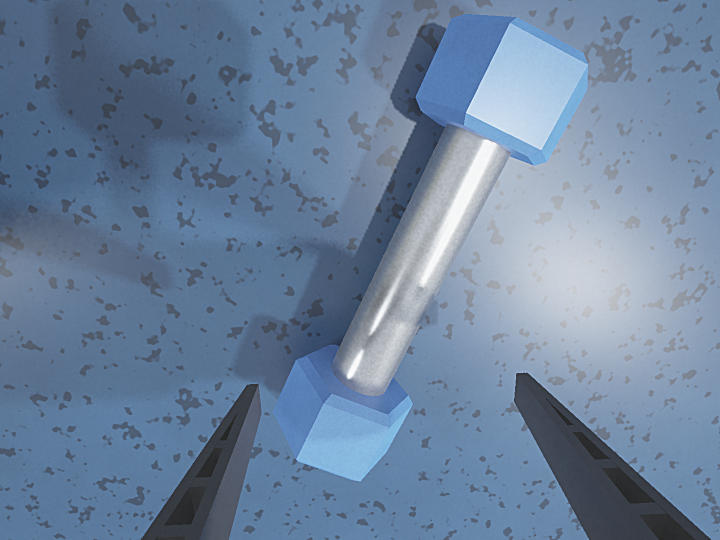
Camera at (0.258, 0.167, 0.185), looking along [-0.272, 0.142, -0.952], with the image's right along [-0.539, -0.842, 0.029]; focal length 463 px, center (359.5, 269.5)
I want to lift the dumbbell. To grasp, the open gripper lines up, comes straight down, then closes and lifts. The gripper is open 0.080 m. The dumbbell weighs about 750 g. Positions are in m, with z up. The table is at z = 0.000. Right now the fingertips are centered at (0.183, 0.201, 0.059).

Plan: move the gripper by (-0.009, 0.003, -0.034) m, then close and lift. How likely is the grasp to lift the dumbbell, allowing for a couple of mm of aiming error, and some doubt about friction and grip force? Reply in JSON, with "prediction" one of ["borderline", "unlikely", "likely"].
{"prediction": "unlikely"}
